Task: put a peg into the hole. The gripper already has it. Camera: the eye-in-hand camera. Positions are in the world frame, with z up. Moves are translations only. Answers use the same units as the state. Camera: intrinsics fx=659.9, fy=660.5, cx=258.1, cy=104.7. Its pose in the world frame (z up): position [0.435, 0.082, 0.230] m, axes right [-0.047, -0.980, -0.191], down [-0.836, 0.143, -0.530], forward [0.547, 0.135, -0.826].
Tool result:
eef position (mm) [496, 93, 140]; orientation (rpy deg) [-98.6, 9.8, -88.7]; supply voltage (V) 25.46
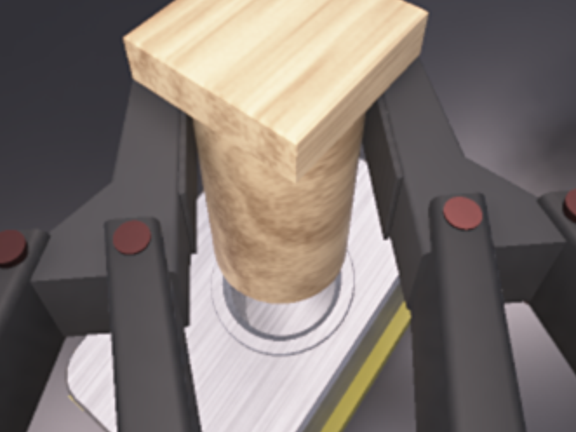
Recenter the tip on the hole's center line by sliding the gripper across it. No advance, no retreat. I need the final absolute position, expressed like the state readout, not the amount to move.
[505, 100, 140]
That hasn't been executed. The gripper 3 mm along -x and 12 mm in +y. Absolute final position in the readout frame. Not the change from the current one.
[493, 105, 140]
